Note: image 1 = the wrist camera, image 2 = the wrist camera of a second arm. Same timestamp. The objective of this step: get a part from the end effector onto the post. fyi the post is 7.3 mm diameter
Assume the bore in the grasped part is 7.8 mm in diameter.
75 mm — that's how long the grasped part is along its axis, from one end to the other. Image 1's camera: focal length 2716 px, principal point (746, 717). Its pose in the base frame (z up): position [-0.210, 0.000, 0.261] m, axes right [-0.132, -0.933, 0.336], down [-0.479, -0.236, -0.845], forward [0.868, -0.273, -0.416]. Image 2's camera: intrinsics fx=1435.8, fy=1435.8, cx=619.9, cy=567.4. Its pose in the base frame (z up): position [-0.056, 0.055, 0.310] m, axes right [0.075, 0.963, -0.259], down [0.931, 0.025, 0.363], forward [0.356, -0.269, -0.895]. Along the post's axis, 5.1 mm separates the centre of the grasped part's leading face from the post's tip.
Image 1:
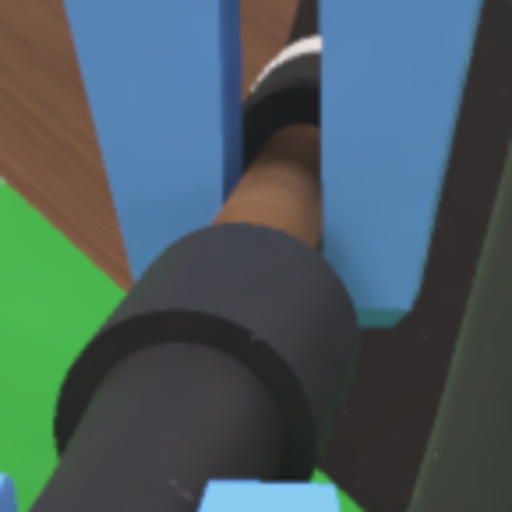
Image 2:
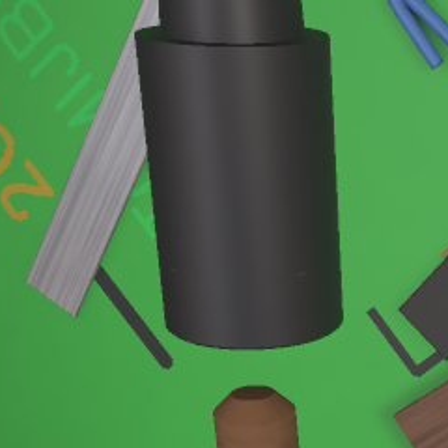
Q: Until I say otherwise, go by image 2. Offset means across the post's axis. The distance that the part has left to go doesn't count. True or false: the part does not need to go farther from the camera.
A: True
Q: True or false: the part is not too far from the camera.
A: False
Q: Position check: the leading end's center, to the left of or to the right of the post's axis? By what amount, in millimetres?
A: 0.9 mm right
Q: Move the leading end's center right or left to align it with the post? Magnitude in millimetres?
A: 0.9 mm left
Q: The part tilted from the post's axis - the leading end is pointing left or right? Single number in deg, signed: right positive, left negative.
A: -1
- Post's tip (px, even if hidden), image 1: (252, 258)
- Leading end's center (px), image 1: (245, 335)
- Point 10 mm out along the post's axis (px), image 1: (234, 290)
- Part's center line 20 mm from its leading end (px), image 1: (198, 416)
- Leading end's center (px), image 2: (255, 323)
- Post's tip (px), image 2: (252, 392)
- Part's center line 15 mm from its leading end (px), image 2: (242, 153)
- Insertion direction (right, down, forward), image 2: [-0.02, 0.88, 0.47]
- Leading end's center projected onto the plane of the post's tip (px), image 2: (261, 376)
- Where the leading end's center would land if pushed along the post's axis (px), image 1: (254, 318)
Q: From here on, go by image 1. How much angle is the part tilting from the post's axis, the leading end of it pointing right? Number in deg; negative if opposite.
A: 1
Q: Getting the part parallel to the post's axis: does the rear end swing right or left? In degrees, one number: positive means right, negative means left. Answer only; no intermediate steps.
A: 1
